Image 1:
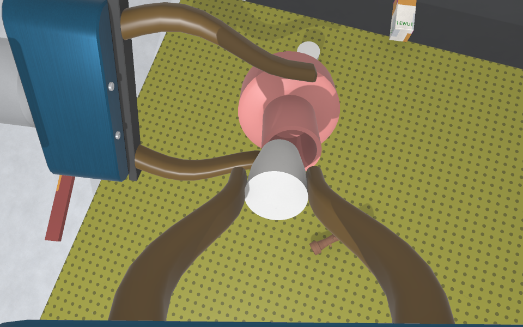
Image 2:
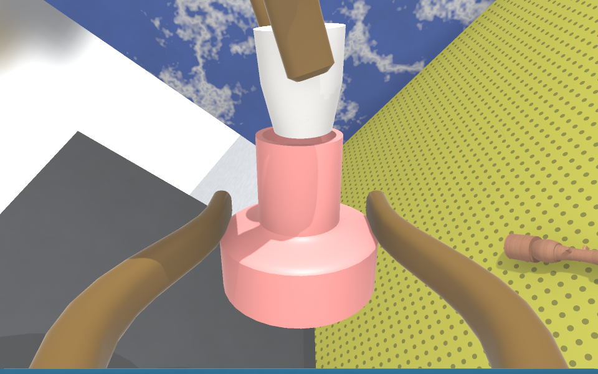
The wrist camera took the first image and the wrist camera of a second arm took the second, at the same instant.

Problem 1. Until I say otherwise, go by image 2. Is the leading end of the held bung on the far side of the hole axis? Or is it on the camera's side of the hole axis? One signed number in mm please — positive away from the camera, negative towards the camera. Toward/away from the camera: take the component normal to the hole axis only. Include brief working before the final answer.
Image 2: leading end at x=303, y=128, hole at x=299, y=134
Image 1: leading end at x=279, y=155, hole at x=291, y=151
Let g be the gap along the axis, d the offset away from image 2's camera, and s the offset to the right in image 2
s ≈ 1.6 mm
In image 2 it looks 2.0 mm out along the axis: 0.97 g + 0.25 d = 2.0
In image 1 it looks -6.9 mm across the axis (right is positive): 0.96 d - 0.26 s = -6.9
Solving: g = 3.8 mm, d = -6.8 mm
Answer: -6.8

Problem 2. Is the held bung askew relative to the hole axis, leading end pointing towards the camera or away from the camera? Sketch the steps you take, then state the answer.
Leading end at x=303, y=128
10 mm back along its center line: x=302, y=103
If it were straight, that would be at x=303, y=102
The difference has a component of 0.4 px towards the camera
At about 0.46 px/mm, that's 0.4 / 0.46 = 0.9 mm
Its tail end leans asin(0.9 / 10) = 5° that way, so its leading end points away from the camera
Answer: away

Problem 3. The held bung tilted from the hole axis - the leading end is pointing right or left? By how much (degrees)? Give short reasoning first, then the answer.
Leading end at x=303, y=128
10 mm back along its center line: x=302, y=103
If it were straight, that would be at x=303, y=102
The difference has a component of 1.1 px left
At about 2.64 px/mm, that's 1.1 / 2.64 = 0.4 mm
Its tail end leans asin(0.4 / 10) = 2° that way, so its leading end points right
Answer: right, 2°

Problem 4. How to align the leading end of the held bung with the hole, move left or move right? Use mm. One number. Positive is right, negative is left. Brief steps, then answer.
Leading end at x=303, y=128, hole at x=299, y=134
Gap along the axis ≈ 3.8 mm
Pushed straight in, it lands at x=303, y=138
Its miss has a component of 3.9 px right
Scale that way ≈ 2.5 px/mm
Offset = 3.9 / 2.5 = 1.6 mm
Answer: -1.6

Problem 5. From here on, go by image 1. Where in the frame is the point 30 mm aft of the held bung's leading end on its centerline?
x=276, y=188

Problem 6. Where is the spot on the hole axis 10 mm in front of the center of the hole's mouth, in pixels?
x=292, y=161

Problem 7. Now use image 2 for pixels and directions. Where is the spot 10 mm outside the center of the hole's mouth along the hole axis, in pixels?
x=299, y=109

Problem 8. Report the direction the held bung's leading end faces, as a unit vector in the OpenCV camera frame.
[0.04, 0.89, 0.45]

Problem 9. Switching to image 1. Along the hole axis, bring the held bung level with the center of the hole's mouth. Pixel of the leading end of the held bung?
x=279, y=152
